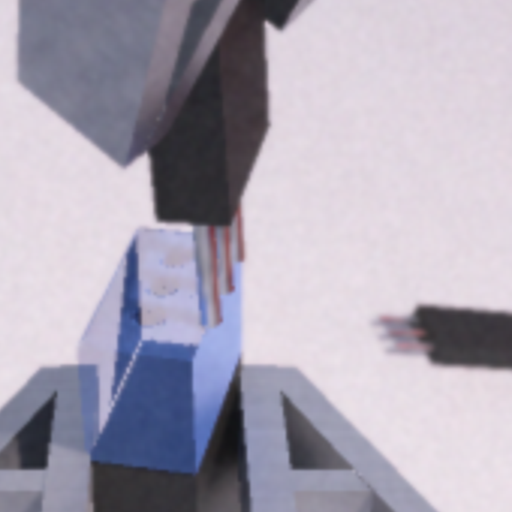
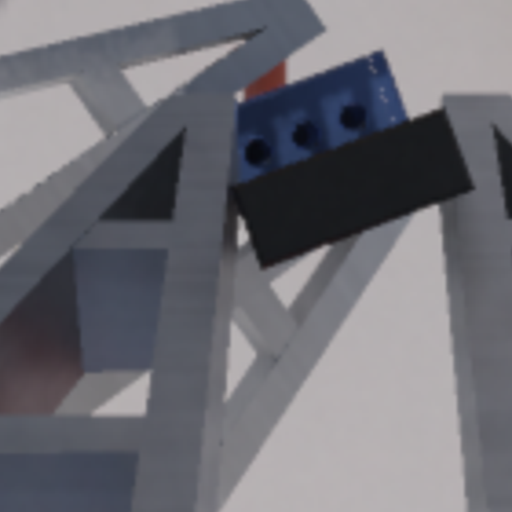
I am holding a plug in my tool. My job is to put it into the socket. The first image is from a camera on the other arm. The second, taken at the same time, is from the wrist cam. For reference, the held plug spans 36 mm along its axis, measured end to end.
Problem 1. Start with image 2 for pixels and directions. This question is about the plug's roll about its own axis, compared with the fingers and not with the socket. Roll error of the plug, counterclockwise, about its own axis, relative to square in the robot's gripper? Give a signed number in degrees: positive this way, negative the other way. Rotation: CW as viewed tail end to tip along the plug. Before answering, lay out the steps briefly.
Across its tip, its midline runs from x=322, y=181 to x=328, y=198
Square in the fingers, that would run from x=325, y=180 to x=325, y=199
So it's rolled about 20° counterclockwise
Answer: 20
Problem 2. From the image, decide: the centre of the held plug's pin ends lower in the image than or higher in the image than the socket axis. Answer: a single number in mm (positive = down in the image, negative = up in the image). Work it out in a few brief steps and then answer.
Tip at x=325, y=189, socket at x=305, y=134
Gap along the axis ≈ 0.3 mm
Pushed straight in, it lands at x=325, y=189
Its miss has a component of 55.3 px down in the image
Scale that way ≈ 14.57 px/mm
Offset = 55.3 / 14.57 = 3.8 mm
Answer: 3.8
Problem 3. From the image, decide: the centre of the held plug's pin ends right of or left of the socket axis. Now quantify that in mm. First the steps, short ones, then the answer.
Tip at x=325, y=189, socket at x=305, y=134
Gap along the axis ≈ 0.3 mm
Pushed straight in, it lands at x=325, y=189
Its miss has a component of 19.7 px right
Scale that way ≈ 14.51 px/mm
Offset = 19.7 / 14.51 = 1.4 mm
Answer: 1.4 mm right
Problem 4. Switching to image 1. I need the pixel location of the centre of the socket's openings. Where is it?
x=162, y=285
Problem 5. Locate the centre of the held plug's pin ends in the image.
x=223, y=288
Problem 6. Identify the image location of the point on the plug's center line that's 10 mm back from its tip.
x=213, y=150
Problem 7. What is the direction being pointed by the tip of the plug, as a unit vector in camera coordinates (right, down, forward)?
[0.08, 0.76, 0.65]
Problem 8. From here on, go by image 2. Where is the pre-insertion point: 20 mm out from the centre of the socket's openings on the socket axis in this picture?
x=334, y=130
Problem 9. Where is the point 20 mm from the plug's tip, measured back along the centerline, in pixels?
x=338, y=189
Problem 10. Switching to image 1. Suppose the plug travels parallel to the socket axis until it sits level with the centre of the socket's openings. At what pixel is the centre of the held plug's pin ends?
x=223, y=292
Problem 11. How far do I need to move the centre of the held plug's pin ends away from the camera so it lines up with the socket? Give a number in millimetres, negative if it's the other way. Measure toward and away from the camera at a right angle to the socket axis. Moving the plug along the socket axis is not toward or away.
1.1
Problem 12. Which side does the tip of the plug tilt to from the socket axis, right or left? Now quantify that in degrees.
3° right
